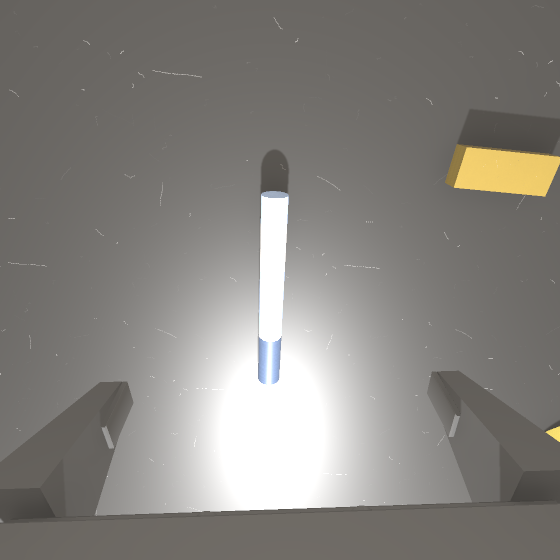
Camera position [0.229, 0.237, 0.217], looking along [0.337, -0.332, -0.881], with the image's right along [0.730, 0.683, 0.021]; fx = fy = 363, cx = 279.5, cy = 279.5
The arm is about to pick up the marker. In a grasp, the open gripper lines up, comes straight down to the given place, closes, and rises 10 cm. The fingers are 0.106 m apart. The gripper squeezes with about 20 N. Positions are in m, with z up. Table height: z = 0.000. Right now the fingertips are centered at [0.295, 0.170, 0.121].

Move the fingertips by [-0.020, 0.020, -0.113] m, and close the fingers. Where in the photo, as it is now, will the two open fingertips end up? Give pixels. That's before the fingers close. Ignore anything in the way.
[184, 215] and [363, 209]

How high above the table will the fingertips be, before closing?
0.008 m

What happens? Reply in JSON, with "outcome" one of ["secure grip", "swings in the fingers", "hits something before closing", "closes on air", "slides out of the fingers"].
{"outcome": "secure grip"}

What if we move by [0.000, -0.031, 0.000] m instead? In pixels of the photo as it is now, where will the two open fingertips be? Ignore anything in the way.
[87, 435] and [363, 426]

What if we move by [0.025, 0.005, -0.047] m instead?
[213, 340] and [430, 333]
